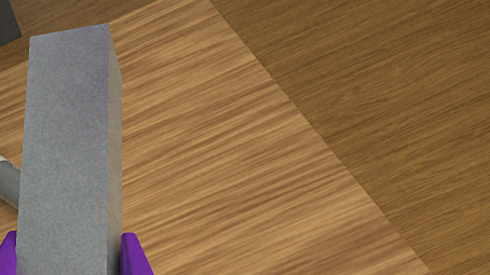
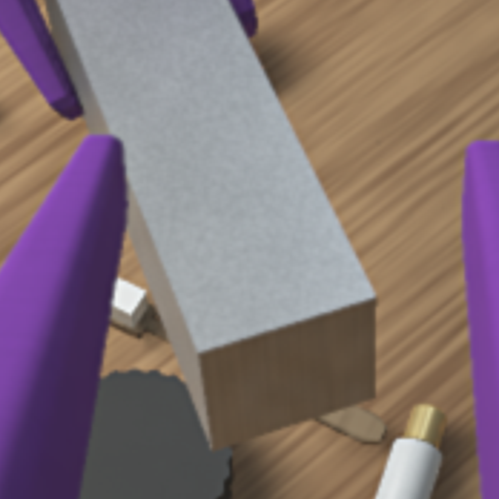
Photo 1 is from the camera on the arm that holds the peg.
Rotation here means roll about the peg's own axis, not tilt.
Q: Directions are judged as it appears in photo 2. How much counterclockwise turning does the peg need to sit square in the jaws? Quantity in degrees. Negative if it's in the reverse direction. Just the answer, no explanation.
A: 12.8
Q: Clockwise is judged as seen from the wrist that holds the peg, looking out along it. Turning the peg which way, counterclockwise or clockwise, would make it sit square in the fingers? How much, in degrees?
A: Clockwise, 12.8°
